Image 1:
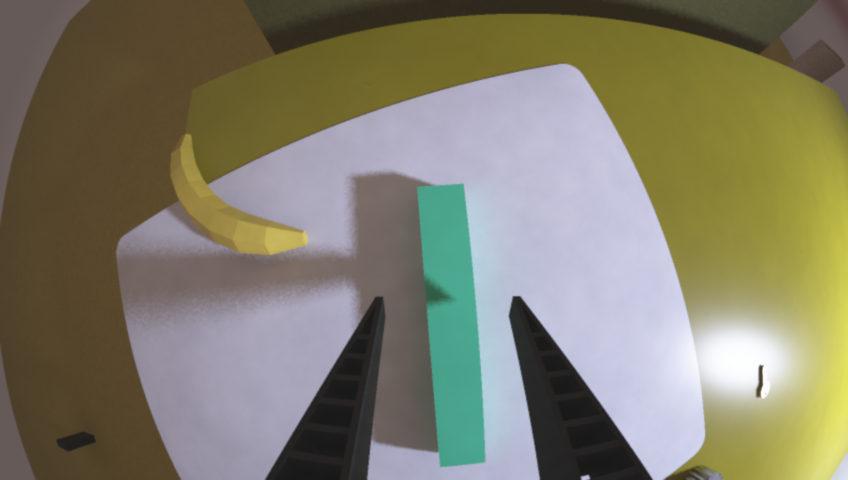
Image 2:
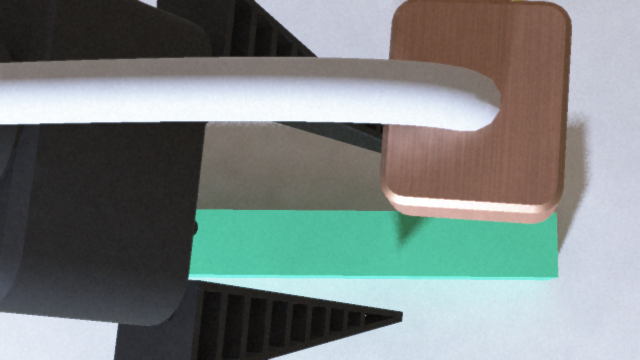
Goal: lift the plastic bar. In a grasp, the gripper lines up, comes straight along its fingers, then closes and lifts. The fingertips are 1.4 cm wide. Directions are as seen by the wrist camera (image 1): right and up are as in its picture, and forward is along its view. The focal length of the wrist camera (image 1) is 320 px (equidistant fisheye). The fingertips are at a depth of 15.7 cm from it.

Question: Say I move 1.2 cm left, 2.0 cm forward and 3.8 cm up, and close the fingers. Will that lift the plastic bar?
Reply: No.

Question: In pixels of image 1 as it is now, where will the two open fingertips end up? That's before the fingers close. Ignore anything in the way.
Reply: (366, 232) and (480, 232)

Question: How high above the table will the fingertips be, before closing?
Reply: 2.5 cm

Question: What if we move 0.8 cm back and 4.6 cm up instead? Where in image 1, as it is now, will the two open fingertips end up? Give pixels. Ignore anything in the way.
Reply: (381, 214) and (516, 214)

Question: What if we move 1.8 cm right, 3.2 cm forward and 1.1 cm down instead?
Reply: (421, 313) and (524, 311)
